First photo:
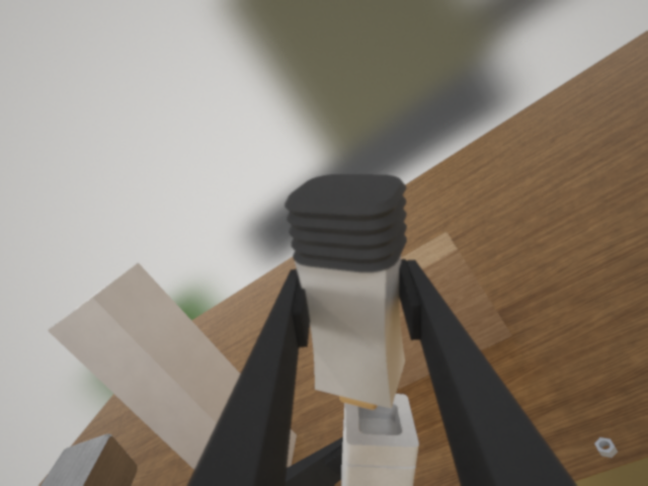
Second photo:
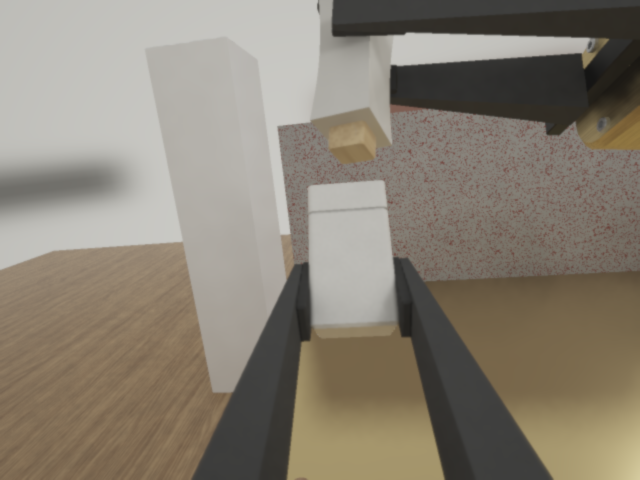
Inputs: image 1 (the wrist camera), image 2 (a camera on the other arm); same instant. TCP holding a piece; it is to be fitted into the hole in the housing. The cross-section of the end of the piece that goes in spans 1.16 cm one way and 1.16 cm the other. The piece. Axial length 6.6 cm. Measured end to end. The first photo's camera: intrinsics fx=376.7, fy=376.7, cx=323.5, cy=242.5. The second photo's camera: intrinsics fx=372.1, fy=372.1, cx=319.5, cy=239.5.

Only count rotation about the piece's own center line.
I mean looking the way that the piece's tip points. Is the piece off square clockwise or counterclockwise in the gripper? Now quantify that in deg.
Clockwise, 21 degrees
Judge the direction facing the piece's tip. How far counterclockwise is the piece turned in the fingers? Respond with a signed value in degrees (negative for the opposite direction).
21
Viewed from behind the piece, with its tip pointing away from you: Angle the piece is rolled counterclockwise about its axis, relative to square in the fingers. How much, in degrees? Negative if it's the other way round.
-21
